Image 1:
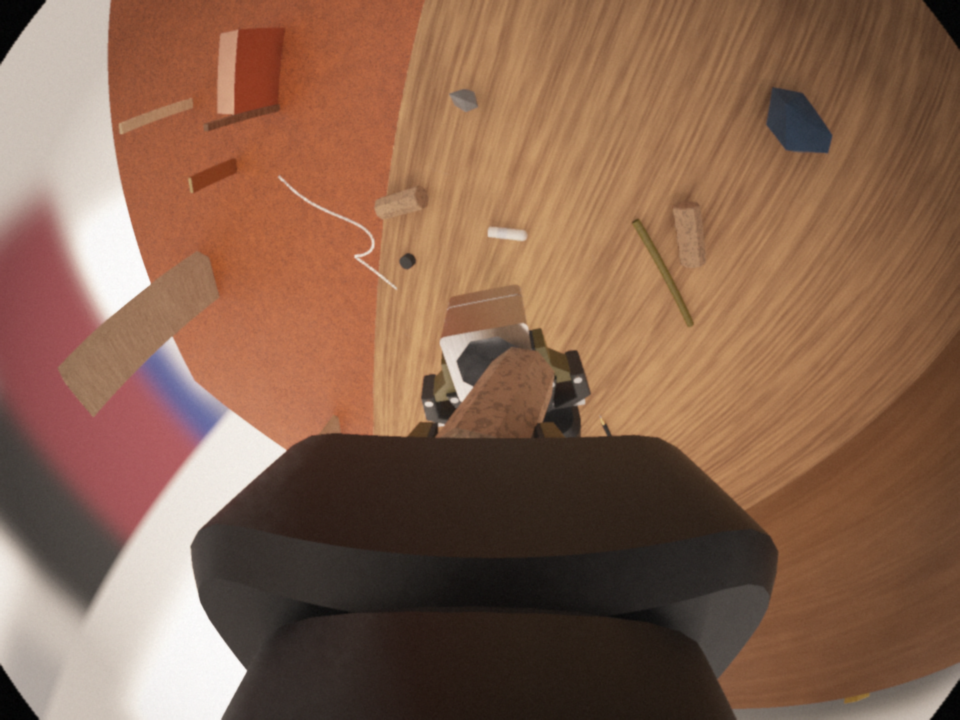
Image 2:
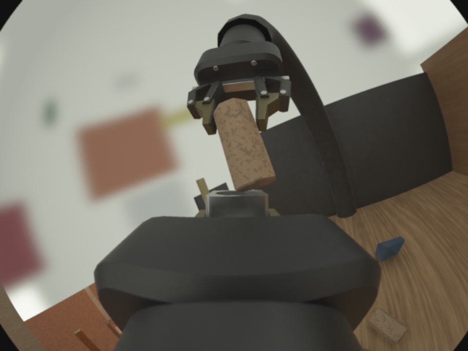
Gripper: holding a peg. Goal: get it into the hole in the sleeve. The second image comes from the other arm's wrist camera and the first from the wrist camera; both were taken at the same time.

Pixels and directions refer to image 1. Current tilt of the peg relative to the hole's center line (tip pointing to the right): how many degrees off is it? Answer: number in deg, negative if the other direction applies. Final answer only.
17
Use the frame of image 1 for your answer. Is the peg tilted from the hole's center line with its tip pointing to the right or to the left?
Right
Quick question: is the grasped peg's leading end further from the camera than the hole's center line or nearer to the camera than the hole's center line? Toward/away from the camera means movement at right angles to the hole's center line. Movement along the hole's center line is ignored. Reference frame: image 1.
Further
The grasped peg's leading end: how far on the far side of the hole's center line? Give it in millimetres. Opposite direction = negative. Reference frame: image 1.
3.3
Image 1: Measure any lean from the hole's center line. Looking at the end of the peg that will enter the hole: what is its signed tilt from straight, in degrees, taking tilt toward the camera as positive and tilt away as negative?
-12°
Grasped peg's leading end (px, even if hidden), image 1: (522, 376)
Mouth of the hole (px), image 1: (491, 366)
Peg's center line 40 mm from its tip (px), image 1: (497, 425)
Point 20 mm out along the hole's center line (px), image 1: (491, 394)
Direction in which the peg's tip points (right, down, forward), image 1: [0.32, -0.41, 0.85]
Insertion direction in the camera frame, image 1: [0.01, -0.59, 0.81]
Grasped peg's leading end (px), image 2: (256, 185)
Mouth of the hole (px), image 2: (236, 192)
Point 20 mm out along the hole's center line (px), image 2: (236, 164)
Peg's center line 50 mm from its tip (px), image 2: (236, 124)
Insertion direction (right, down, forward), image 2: [0.02, 1.00, 0.02]
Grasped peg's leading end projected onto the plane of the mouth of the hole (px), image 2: (256, 193)
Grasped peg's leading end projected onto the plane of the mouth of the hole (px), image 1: (522, 370)
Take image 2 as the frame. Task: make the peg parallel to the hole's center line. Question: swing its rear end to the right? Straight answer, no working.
Yes
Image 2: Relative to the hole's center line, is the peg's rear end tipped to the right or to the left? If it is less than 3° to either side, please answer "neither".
Left
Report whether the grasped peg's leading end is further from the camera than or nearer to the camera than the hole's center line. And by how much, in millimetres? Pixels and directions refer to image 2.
Nearer, 4.5 mm
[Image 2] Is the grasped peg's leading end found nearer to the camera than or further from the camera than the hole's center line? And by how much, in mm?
Nearer, 4.5 mm
